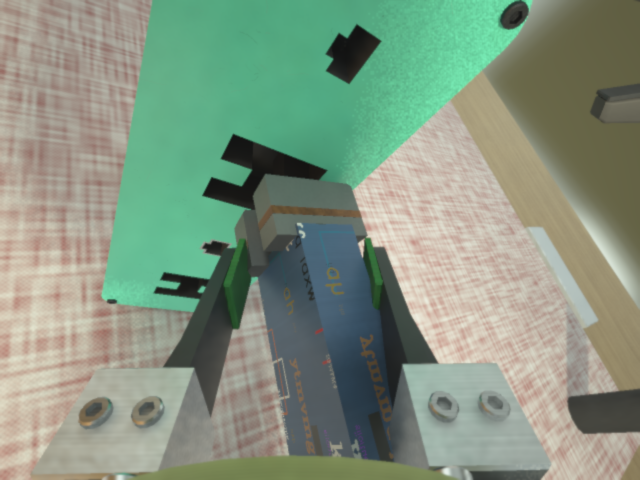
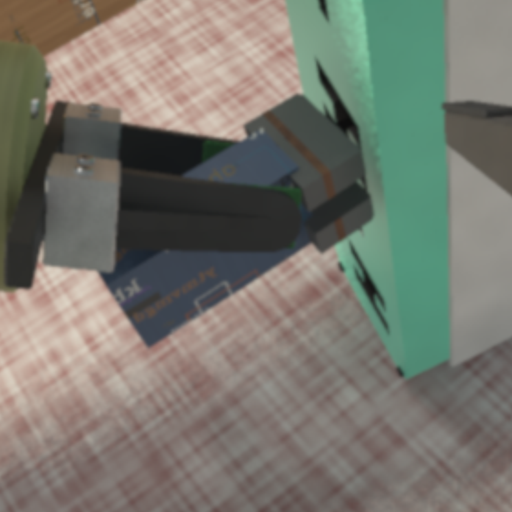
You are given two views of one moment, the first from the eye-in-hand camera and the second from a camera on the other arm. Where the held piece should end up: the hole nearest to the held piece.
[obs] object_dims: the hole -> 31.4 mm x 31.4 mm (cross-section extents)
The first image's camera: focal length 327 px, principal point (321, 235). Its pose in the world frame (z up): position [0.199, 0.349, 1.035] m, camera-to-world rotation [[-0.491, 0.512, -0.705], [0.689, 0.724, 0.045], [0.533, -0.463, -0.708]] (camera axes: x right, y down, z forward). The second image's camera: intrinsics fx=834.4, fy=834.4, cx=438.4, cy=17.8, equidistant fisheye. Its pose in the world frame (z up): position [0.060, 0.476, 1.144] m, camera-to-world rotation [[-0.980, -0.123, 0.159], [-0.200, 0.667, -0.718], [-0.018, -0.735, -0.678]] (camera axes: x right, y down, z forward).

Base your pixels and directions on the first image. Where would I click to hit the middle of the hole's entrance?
(262, 183)
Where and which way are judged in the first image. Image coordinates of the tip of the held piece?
(290, 204)
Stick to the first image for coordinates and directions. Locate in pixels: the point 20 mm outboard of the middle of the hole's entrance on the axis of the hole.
(261, 235)
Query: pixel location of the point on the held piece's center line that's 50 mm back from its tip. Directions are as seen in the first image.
(327, 357)
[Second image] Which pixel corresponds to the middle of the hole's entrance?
(341, 125)
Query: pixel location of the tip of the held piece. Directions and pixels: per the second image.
(338, 154)
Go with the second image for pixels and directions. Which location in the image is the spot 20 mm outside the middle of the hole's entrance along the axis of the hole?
(279, 150)
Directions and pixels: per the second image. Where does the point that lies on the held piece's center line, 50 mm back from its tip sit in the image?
(191, 247)
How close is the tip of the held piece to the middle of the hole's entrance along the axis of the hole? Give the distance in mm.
5.4 mm
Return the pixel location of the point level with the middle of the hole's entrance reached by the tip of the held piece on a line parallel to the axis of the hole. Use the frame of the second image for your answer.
(355, 148)
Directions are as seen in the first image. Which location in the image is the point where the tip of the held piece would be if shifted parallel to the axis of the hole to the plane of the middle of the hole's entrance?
(289, 191)
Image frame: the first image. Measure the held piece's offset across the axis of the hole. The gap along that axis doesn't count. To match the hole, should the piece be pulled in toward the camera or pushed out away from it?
Pulled in
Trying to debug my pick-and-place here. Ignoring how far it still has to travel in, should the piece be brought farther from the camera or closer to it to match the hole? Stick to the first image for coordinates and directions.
Closer
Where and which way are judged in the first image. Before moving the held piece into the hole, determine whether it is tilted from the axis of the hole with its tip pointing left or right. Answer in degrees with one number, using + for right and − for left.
-11
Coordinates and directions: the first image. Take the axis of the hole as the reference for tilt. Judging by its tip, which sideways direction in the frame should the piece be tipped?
Right
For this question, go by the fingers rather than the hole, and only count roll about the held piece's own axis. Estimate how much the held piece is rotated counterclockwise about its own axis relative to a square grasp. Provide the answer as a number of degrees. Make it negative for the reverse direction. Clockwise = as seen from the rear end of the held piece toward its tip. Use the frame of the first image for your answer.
-29
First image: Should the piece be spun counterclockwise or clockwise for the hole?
Clockwise
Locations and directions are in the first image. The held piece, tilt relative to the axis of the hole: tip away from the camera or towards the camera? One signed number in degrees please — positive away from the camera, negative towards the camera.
-5
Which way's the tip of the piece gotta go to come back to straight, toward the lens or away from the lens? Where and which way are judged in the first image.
Away
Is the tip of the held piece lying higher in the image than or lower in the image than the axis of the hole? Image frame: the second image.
lower
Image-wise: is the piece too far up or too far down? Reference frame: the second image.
Too far down
